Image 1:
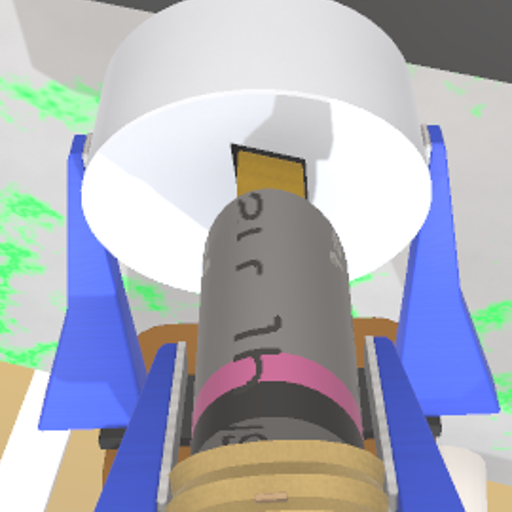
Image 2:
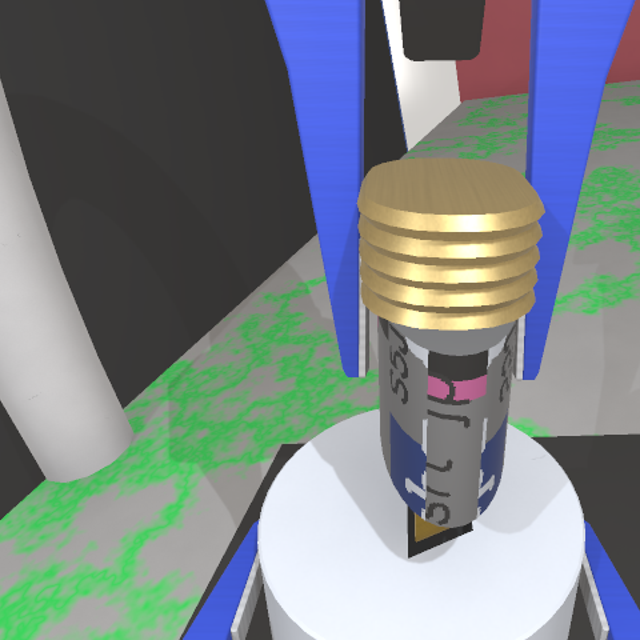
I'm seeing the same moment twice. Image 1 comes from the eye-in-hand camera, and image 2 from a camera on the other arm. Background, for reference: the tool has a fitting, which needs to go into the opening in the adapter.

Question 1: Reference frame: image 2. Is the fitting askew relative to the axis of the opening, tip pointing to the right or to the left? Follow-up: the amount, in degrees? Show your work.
Tip at (438, 483)
50 mm back along its center line: (445, 268)
If it were straight, that would be at (445, 268)
The difference has a component of 0.1 px to the right
At about 5.68 px/mm, that's 0.1 / 5.68 = 0.0 mm
Its tail end leans asin(0.0 / 50) = 0° that way
Answer: 0°
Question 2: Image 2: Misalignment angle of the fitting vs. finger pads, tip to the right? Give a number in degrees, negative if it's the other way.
0
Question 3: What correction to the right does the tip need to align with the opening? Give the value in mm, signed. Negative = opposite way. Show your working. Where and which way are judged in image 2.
Tip at (438, 483), opening at (437, 488)
Gap along the axis ≈ 0.6 mm
Pushed straight in, it lands at (438, 485)
Its miss has a component of 1.6 px to the right
Scale that way ≈ 4.68 px/mm
Offset = 1.6 / 4.68 = 0.3 mm
Answer: -0.3
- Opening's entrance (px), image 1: (273, 198)
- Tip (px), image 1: (275, 199)
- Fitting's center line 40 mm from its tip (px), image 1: (279, 429)
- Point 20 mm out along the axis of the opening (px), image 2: (439, 412)
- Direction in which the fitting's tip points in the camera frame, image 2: [-0.02, 0.91, 0.42]
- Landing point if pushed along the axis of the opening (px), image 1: (275, 196)
